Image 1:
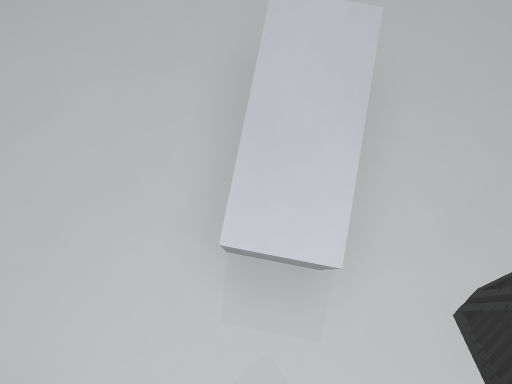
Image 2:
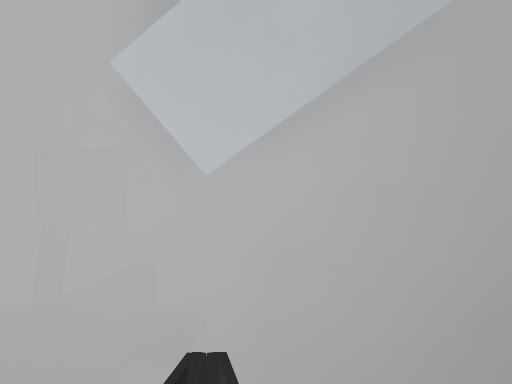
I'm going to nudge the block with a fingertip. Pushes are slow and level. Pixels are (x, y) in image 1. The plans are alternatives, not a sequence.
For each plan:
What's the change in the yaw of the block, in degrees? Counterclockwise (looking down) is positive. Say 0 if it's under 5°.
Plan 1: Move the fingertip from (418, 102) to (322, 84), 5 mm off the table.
30
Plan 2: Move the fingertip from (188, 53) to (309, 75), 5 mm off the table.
-30
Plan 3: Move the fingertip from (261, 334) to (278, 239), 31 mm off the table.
0
